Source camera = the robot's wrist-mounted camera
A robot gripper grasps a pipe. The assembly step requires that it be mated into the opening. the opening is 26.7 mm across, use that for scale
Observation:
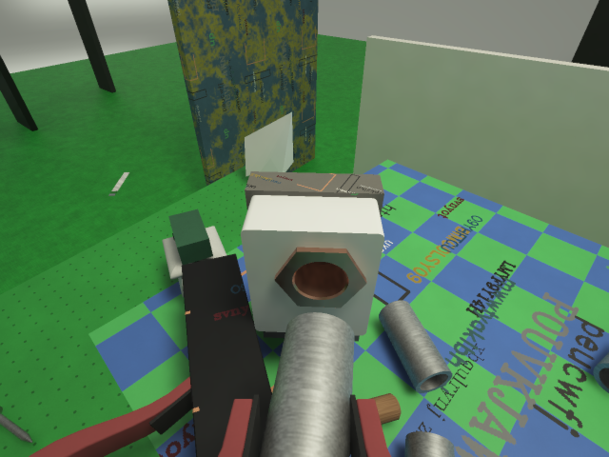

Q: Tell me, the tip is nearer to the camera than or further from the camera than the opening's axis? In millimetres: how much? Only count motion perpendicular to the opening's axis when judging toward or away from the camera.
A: 16 mm nearer
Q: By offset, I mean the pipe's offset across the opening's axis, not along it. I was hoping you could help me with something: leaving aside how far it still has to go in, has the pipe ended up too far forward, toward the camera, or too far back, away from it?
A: forward
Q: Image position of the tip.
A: [320, 334]
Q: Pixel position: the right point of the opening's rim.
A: [346, 282]
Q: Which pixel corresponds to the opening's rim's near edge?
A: [320, 263]
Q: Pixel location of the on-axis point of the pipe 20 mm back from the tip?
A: [313, 384]
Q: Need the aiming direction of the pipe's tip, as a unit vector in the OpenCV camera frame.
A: [0.15, -0.62, 0.77]
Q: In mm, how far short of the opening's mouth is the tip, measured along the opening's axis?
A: 41 mm
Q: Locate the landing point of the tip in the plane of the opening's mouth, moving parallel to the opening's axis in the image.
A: [321, 258]
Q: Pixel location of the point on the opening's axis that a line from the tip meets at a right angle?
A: [319, 357]
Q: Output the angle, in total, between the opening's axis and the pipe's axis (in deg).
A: 5.5
